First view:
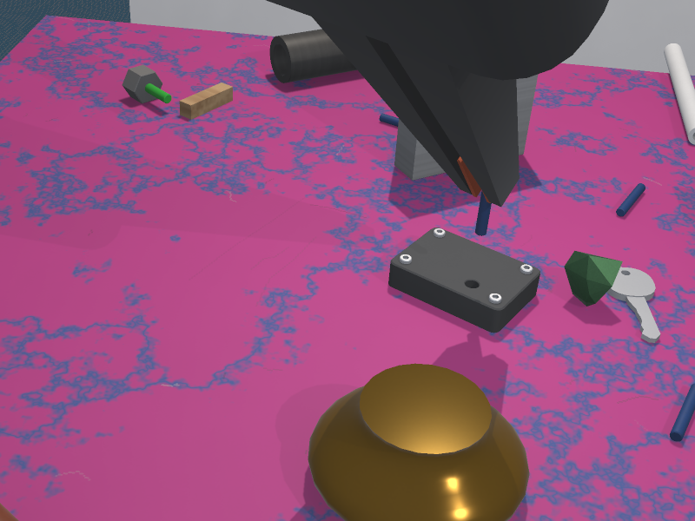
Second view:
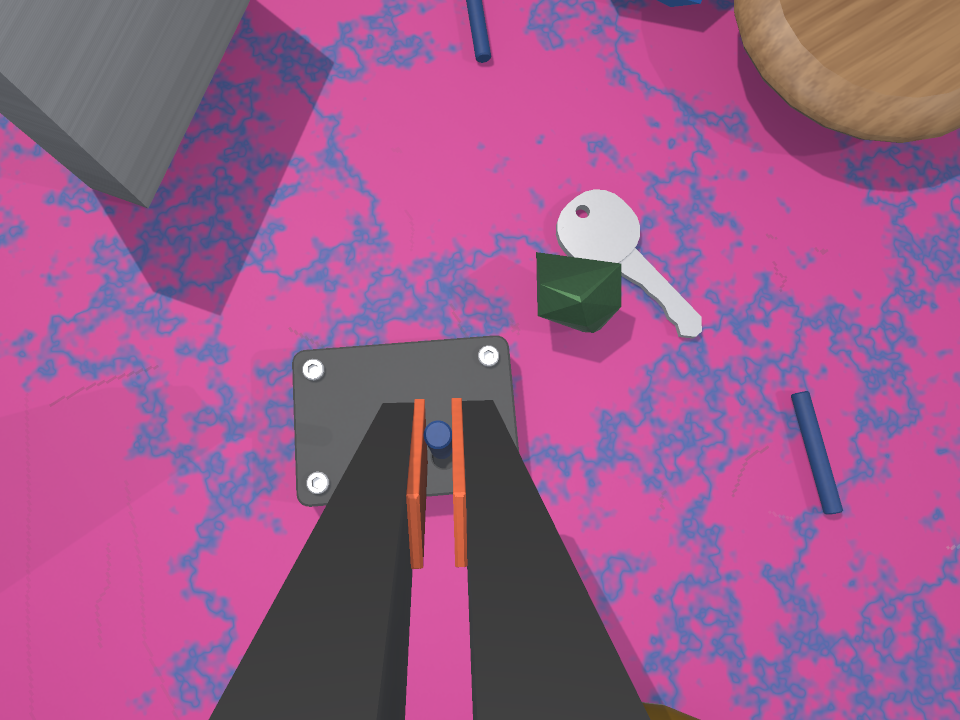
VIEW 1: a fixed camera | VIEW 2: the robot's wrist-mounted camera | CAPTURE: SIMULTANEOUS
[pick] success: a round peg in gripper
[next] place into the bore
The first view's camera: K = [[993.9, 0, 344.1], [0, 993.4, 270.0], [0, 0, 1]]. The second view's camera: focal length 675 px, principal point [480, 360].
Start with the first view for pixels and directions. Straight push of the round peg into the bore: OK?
Yes. It's lined up and straight, so guide it straight in.
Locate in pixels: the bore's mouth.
[472, 283]
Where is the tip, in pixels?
[480, 233]
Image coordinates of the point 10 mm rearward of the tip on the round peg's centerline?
[484, 212]
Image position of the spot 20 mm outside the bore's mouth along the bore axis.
[478, 243]
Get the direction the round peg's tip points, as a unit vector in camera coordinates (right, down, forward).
[-0.06, 0.82, 0.57]
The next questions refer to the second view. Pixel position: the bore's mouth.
[444, 456]
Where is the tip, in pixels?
[441, 448]
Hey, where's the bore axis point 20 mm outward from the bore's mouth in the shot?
[442, 451]
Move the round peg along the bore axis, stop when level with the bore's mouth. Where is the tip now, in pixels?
[444, 454]
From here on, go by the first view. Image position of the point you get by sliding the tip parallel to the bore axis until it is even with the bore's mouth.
[472, 283]
